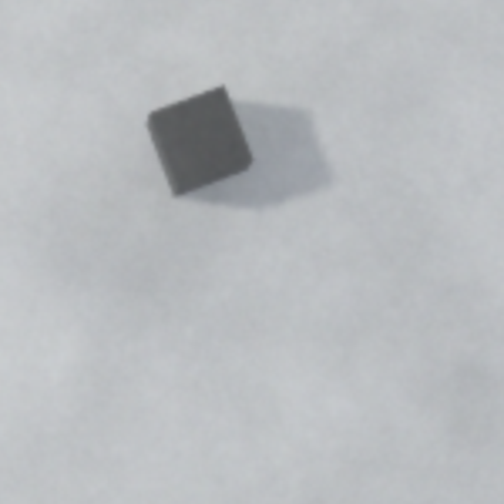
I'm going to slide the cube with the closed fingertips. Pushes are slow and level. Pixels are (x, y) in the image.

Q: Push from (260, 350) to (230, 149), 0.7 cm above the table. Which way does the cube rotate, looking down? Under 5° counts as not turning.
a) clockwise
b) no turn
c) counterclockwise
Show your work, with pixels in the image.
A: In the image, it goes mostly up.
The center of mass is at (198, 141).
The push's line passes right of the center of mass.
Pushing up, right of the center of mass, turns it counterclockwise.
Answer: c
